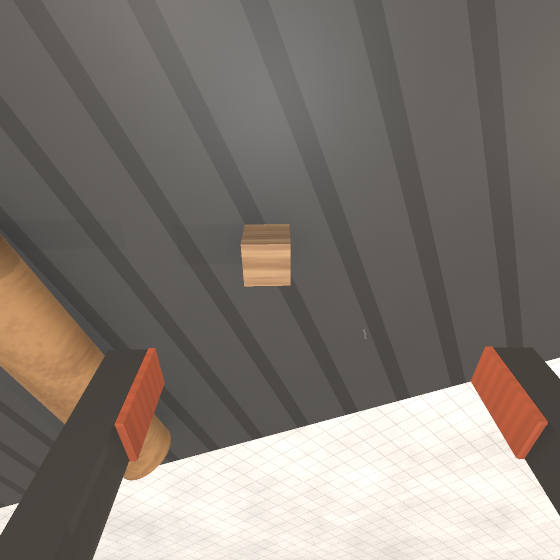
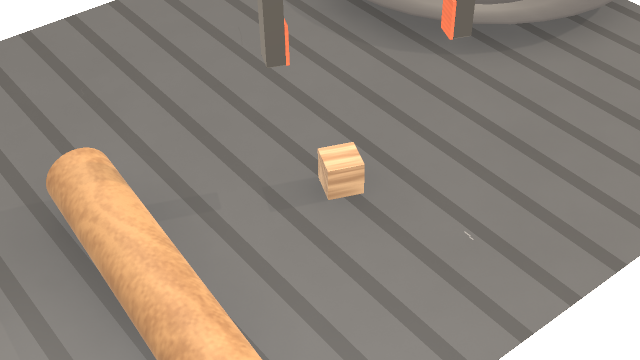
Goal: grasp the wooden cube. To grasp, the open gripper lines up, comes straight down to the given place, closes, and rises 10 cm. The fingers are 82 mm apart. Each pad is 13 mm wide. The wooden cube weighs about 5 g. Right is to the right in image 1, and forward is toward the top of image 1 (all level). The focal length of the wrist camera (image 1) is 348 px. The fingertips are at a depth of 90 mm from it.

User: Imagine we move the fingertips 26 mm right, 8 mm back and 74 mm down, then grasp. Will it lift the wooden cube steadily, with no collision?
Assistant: No
